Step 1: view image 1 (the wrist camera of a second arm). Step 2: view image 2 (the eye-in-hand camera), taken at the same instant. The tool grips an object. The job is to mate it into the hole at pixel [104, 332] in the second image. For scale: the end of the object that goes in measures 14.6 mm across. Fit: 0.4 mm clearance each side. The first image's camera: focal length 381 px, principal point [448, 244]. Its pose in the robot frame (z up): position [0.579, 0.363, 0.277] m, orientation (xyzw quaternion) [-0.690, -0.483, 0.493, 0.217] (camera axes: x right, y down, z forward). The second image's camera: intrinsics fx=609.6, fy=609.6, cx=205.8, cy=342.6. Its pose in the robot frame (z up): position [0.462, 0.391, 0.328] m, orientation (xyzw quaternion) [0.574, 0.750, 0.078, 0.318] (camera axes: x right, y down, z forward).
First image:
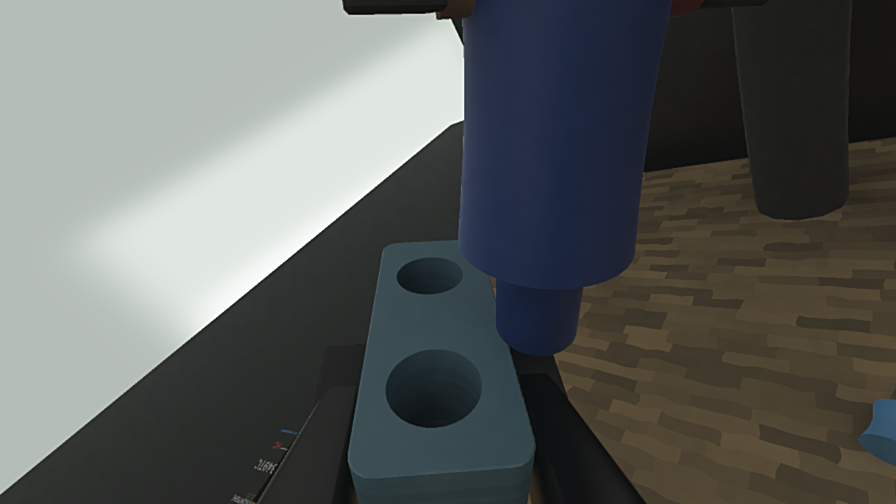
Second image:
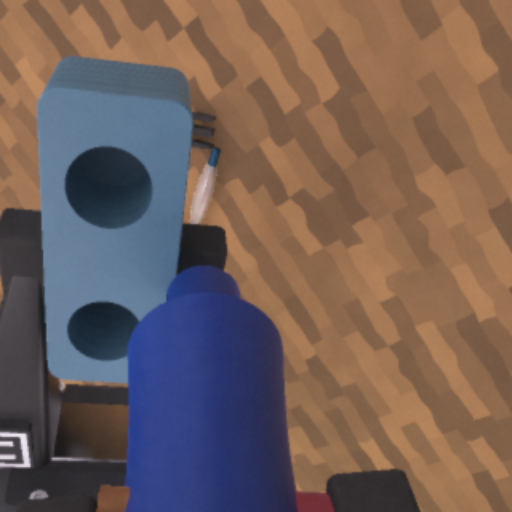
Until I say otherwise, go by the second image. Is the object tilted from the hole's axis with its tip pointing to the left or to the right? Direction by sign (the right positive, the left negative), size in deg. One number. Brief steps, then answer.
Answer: Tip at [203, 295]
30 mm back along its center line: [207, 400]
If it were straight, that would be at [213, 398]
The difference has a component of 6.3 px to the left
At about 6.2 px/mm, that's 6.3 / 6.2 = 1.0 mm
Its rear end leans asin(1.0 / 30) = 2° that way, so its tip points to the right
So: 2

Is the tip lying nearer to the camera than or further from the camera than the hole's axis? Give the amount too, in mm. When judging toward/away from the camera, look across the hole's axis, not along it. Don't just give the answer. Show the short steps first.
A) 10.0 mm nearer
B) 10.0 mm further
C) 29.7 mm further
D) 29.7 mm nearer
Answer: The second image: tip at [203, 295], hole at [104, 332]
The first image: tip at [535, 327], hole at [433, 384]
Let g be the gap along the axis, d the offset away from the second image's camera, and s the offset to the right in the second image
s ≈ 19.8 mm
In the second image it looks -9.7 mm out along the axis: 0.6 g + 0.79 d - 0.1 s = -9.7
In the first image it looks 8.4 mm out along the axis: 0.65 g - 0.76 d + 0.03 s = 8.4
Solving: g = 0.3 mm, d = -10.0 mm
So: A

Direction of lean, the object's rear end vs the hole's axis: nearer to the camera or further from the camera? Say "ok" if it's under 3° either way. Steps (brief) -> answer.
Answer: Tip at [203, 295]
30 mm back along its center line: [207, 400]
If it were straight, that would be at [213, 398]
The difference has a component of 2.5 px further from the camera
At about 4.6 px/mm, that's 2.5 / 4.6 = 0.5 mm
Its rear end leans asin(0.5 / 30) = 1° that way, so its tip points nearer to the camera
So: ok
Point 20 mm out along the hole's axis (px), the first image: [427, 280]
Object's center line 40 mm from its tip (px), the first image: [553, 102]
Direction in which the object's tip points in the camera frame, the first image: [0.05, 0.86, 0.51]
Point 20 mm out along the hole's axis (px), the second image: [96, 398]
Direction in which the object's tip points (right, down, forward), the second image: [-0.02, -0.62, 0.78]
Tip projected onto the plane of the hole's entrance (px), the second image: [203, 294]
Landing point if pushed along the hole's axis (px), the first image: [534, 329]
